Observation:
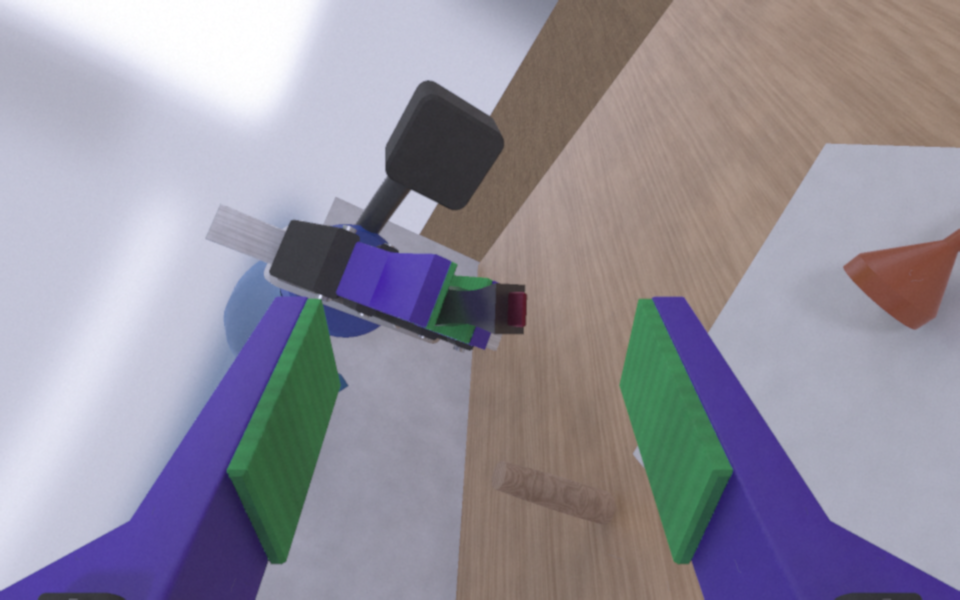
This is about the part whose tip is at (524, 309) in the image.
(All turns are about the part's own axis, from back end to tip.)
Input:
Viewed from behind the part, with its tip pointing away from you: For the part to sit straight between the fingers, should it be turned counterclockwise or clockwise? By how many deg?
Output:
19° counterclockwise
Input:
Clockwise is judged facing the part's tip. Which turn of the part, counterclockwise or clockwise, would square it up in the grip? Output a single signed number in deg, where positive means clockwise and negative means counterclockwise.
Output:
19
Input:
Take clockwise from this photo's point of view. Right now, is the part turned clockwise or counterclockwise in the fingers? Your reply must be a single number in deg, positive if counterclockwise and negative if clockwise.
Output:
19
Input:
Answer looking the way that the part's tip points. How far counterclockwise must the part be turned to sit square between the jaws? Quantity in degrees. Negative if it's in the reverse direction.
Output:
19
